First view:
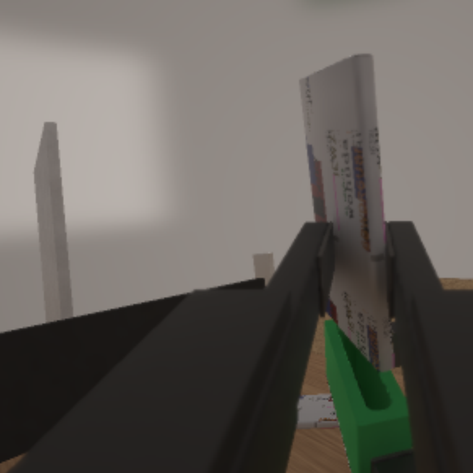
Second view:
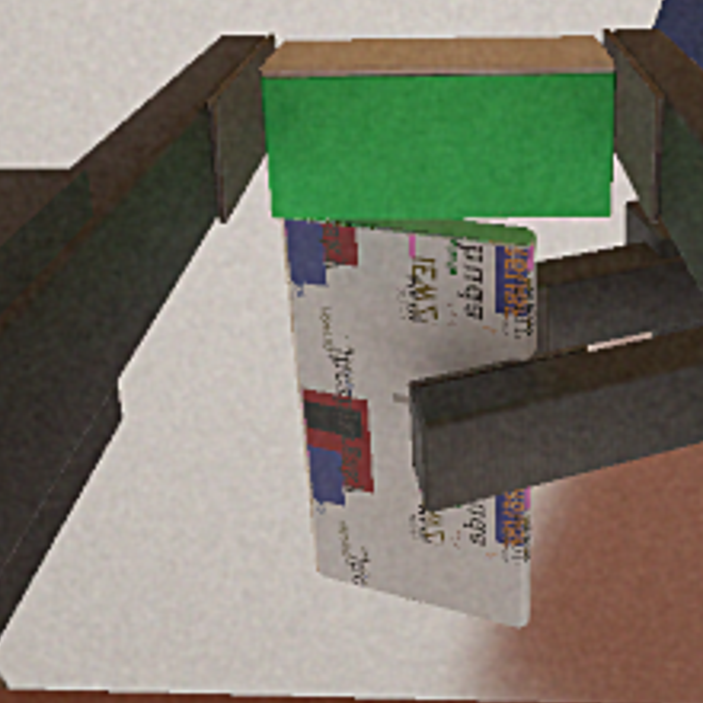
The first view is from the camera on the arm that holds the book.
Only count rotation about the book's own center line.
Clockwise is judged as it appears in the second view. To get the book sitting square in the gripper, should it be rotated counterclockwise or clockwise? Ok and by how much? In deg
Counterclockwise, 28.1°
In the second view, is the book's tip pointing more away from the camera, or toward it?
Toward
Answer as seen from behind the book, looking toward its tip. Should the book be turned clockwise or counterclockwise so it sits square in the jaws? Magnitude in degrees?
Clockwise, 28.1°
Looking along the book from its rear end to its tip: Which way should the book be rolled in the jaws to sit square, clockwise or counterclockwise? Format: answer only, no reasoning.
Clockwise
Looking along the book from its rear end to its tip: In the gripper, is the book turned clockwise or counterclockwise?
Counterclockwise
